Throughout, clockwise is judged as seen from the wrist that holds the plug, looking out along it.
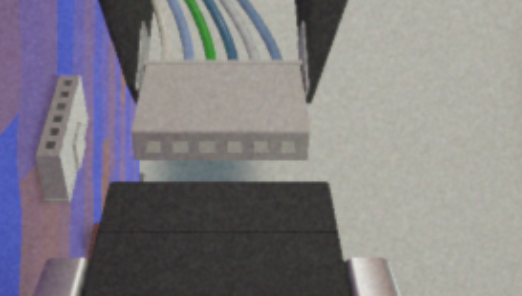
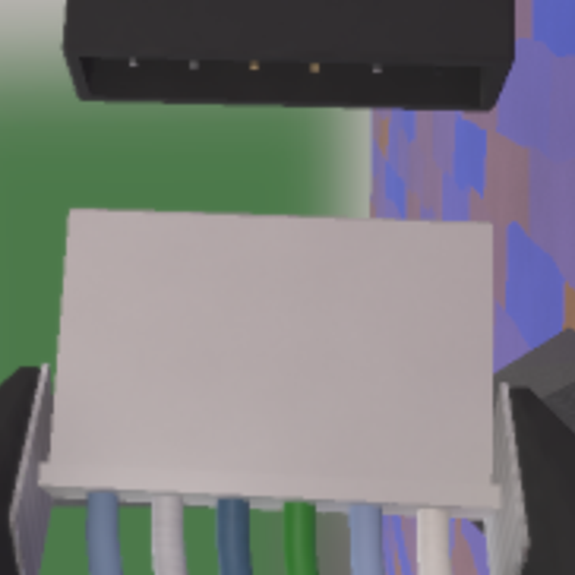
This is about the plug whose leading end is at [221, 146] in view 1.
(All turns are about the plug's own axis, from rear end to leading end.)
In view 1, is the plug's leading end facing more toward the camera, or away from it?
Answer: toward
